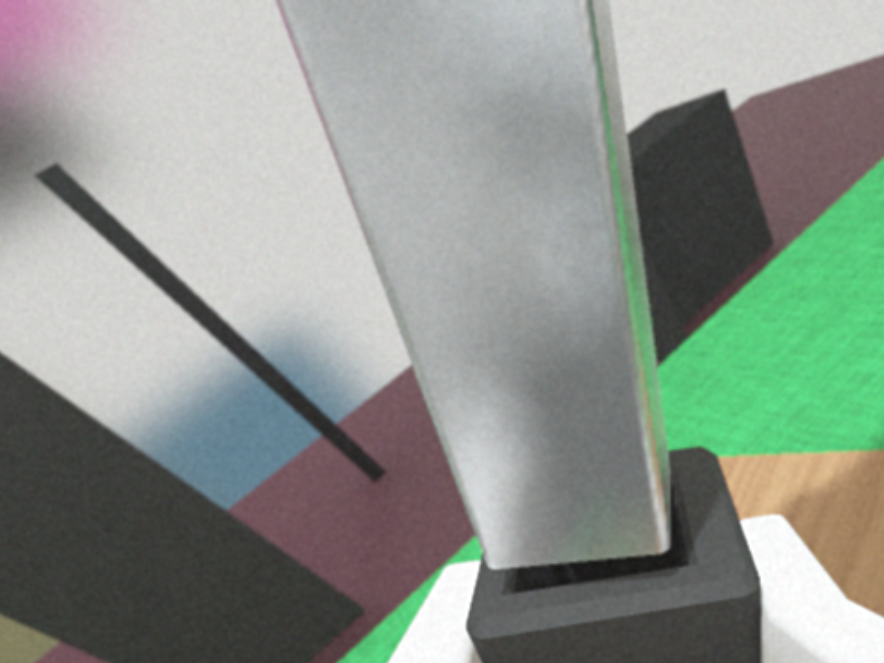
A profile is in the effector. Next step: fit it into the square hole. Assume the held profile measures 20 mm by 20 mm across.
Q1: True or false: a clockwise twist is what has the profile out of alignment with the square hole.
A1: True

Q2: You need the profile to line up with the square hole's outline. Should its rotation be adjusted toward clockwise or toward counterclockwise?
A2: It should be adjusted toward counterclockwise.

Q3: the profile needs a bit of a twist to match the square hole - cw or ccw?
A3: ccw

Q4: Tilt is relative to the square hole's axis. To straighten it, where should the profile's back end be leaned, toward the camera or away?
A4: It should be leaned toward the camera.

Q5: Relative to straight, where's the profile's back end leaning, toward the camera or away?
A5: It's leaning away from the camera.

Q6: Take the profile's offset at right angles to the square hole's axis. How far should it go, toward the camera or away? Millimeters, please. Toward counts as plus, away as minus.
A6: -3 mm

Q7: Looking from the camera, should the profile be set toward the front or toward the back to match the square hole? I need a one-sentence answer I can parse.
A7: It should be set toward the back.

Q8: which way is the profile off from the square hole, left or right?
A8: left
